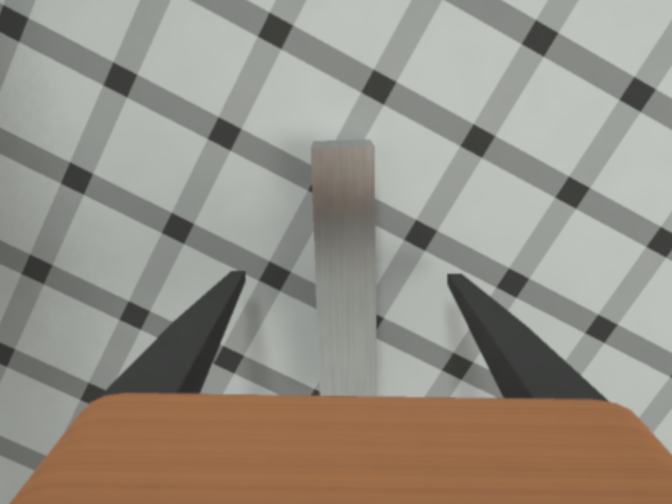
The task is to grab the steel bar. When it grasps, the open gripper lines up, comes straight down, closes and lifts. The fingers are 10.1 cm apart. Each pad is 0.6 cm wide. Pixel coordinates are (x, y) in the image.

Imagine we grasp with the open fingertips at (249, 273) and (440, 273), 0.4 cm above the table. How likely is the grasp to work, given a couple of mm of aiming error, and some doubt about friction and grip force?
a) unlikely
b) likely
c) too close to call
b
